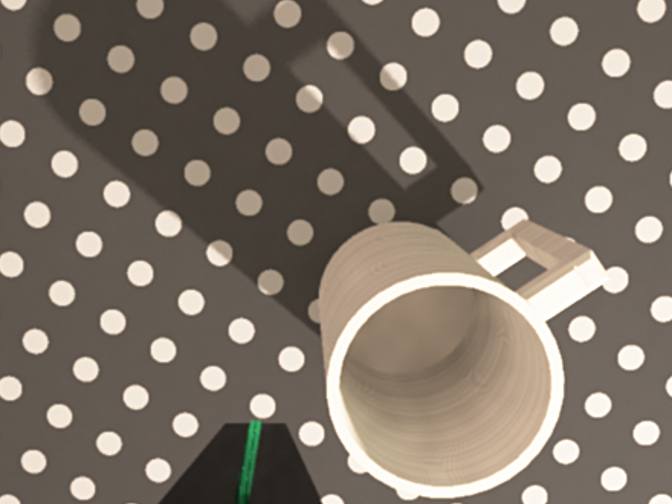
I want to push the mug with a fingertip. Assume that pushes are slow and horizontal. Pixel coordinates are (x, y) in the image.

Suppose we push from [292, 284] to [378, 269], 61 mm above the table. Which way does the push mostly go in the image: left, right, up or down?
right

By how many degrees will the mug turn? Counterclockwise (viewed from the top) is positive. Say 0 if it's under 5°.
-21
